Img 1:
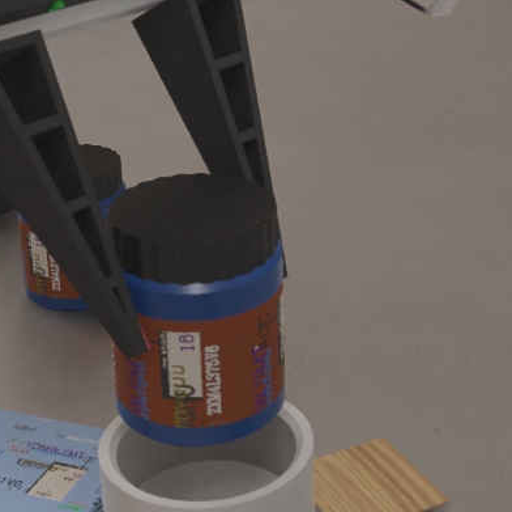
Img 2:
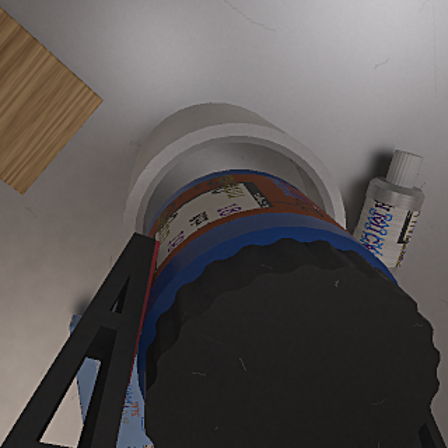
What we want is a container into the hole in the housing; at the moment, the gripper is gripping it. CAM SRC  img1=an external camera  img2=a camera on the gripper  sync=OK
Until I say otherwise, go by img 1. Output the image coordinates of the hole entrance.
(206, 441)
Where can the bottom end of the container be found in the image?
(201, 400)
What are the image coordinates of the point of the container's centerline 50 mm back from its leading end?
(194, 251)
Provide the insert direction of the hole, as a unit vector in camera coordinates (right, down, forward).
[0.03, 0.94, 0.34]
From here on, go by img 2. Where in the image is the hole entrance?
(240, 241)
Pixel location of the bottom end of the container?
(238, 263)
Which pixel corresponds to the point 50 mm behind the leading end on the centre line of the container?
(281, 360)
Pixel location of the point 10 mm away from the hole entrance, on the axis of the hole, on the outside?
(245, 253)
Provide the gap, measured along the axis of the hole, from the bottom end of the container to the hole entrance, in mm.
12.5 mm
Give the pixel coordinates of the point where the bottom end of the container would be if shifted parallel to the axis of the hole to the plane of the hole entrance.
(232, 247)
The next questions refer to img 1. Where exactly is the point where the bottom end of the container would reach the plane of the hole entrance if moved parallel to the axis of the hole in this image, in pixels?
(203, 436)
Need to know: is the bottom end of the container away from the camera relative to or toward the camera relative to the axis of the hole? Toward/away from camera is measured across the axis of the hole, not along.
away
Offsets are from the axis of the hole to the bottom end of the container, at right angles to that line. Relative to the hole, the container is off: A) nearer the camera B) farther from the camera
B
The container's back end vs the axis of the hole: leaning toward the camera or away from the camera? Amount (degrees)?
toward, 1°
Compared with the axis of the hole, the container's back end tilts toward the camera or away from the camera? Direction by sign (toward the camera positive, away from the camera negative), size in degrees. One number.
+1
